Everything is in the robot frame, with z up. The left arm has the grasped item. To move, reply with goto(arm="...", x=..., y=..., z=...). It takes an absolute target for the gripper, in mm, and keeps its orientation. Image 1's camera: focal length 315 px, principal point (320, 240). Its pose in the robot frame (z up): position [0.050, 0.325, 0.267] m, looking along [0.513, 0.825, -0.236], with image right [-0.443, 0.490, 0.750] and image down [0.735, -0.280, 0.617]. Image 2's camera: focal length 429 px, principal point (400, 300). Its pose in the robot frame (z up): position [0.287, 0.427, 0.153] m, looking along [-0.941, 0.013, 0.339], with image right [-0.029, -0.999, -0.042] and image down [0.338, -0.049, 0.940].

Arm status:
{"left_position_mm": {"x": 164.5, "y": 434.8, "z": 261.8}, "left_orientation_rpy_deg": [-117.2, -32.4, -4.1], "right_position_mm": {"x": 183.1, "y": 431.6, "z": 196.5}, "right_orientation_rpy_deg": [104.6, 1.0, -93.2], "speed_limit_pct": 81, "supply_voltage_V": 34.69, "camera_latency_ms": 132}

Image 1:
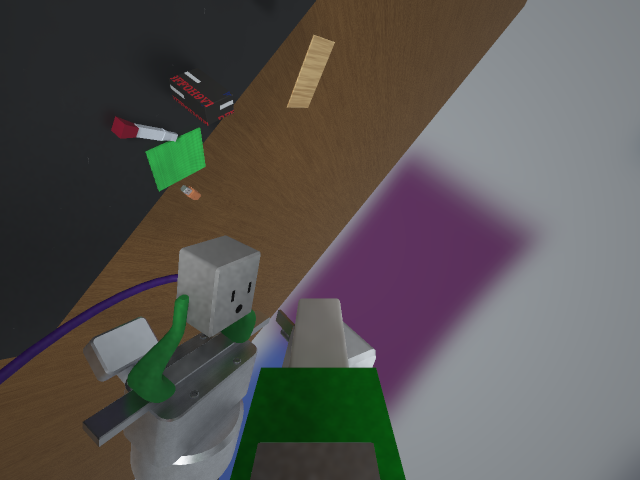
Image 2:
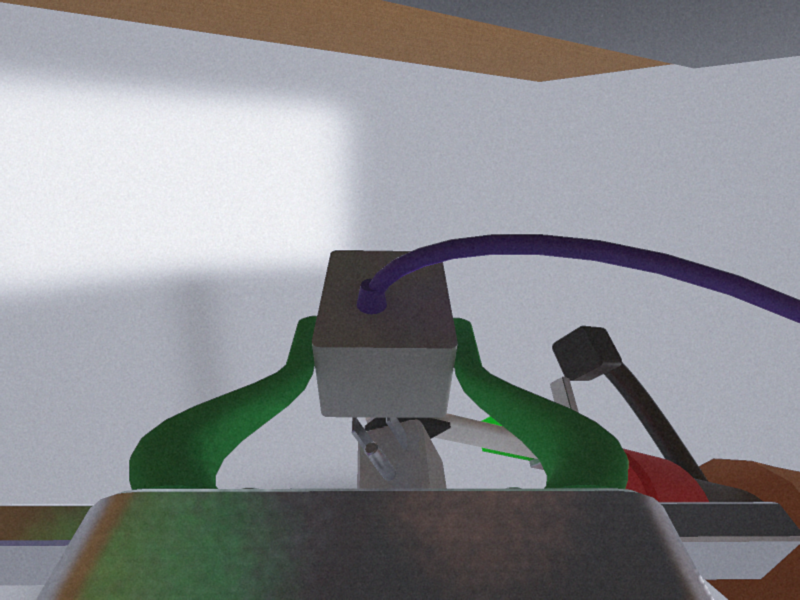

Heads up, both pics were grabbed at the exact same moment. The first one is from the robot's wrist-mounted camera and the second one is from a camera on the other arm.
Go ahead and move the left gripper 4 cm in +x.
goto(arm="left", x=204.5, y=434.8, z=261.8)
